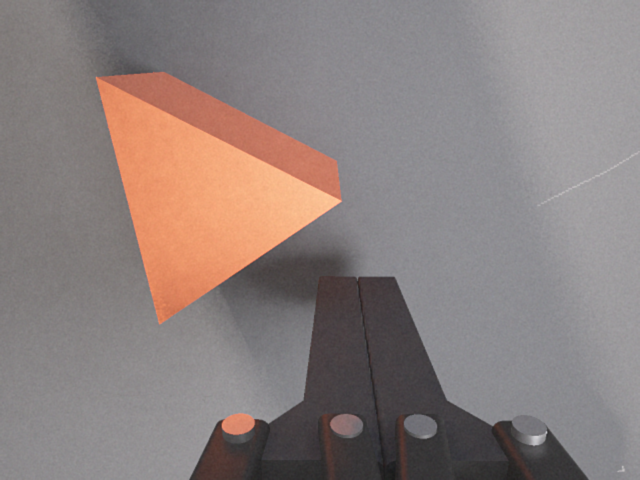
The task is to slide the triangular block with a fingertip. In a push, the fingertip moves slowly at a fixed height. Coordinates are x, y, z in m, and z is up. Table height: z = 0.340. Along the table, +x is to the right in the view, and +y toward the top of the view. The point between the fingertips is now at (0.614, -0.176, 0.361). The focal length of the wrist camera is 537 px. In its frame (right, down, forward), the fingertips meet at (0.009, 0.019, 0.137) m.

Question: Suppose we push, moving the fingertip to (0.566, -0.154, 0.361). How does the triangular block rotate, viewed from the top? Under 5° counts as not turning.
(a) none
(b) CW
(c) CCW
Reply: b

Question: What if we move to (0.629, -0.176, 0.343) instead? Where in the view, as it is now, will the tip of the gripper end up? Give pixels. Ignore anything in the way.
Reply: (405, 285)

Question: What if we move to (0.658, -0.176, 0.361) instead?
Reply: (529, 313)

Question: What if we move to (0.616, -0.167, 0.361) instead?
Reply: (367, 280)

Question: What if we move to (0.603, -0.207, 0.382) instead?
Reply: (313, 470)
